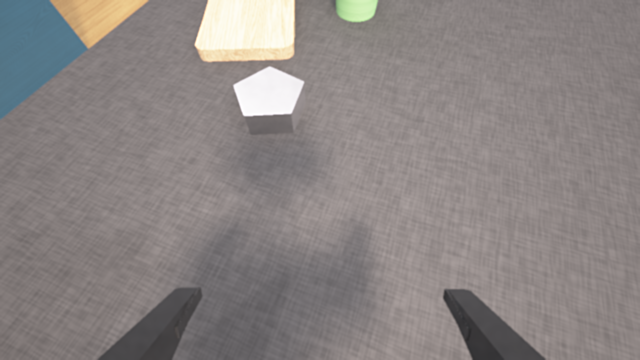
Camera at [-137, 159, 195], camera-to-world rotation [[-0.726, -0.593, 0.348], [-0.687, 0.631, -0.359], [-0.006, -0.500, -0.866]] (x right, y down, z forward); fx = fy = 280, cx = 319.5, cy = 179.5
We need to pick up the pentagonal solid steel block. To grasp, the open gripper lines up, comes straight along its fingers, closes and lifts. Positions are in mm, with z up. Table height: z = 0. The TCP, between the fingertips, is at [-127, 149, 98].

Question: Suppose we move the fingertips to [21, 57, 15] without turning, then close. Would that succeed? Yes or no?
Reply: Yes

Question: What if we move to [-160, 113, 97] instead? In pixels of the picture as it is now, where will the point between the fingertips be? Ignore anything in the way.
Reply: [466, 280]

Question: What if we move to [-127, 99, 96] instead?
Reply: [409, 194]
